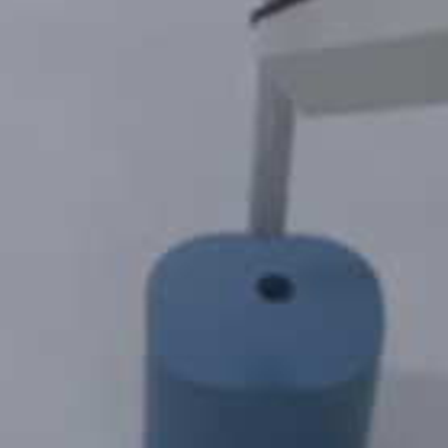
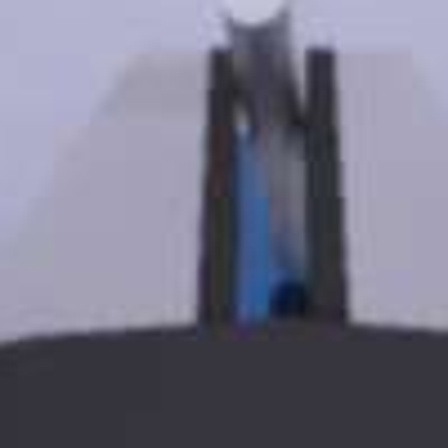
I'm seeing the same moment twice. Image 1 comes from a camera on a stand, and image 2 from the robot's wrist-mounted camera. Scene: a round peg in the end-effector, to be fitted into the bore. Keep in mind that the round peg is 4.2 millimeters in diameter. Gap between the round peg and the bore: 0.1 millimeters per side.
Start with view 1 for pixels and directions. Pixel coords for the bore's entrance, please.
(275, 288)
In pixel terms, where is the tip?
(266, 226)
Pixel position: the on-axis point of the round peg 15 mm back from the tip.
(273, 140)
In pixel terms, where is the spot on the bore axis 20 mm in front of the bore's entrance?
(285, 172)
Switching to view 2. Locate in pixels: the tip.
(296, 252)
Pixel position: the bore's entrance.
(292, 305)
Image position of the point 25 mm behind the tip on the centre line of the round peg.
(280, 153)
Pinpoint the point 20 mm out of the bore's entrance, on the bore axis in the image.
(292, 239)
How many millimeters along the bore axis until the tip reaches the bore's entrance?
10 mm
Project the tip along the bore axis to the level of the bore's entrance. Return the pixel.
(296, 286)
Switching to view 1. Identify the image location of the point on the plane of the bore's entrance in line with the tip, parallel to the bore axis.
(261, 285)
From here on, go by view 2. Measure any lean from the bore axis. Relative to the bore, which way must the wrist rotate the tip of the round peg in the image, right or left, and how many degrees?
Left, 3 degrees
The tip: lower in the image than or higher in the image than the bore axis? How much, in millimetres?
2 mm higher
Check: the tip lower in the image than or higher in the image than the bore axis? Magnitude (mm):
2 mm higher
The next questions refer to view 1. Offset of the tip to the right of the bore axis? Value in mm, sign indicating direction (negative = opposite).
-2
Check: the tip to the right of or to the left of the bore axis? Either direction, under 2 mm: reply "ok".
ok
